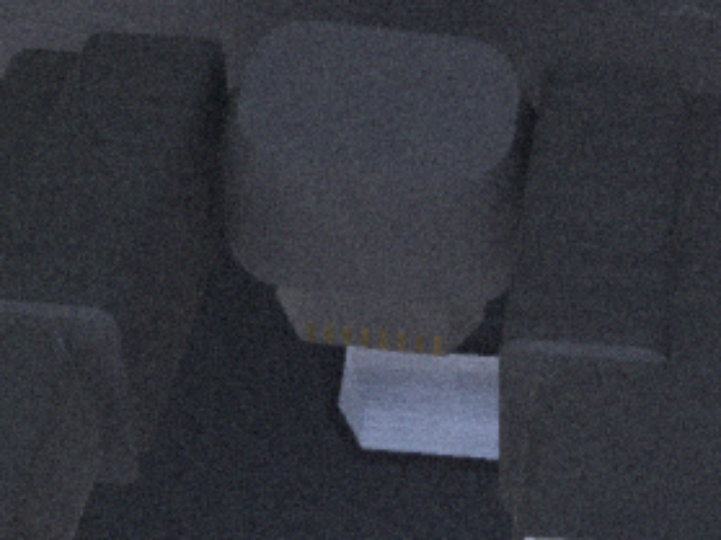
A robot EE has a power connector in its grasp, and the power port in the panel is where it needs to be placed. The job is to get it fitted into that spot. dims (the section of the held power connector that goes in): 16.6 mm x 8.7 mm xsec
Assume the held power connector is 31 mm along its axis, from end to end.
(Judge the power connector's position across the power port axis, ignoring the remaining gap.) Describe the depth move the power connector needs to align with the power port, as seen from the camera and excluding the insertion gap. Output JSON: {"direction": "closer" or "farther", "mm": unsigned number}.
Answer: {"direction": "closer", "mm": 4.2}
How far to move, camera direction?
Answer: 4.2 mm toward the camera.
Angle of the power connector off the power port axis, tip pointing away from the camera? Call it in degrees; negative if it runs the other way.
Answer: +1
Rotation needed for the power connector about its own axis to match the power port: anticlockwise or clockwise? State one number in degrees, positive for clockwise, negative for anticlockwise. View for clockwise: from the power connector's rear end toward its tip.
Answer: 0
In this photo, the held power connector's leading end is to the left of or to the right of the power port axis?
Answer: Left
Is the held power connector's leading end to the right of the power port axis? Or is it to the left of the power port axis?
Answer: Left
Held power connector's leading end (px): x=382, y=300
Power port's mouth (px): x=439, y=402
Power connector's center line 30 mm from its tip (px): x=379, y=109
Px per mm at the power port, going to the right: 11.8
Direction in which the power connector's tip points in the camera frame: [-0.07, 0.54, 0.84]
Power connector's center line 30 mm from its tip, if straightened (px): x=341, y=106
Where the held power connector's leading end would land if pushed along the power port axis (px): x=395, y=365
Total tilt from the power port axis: 5 degrees
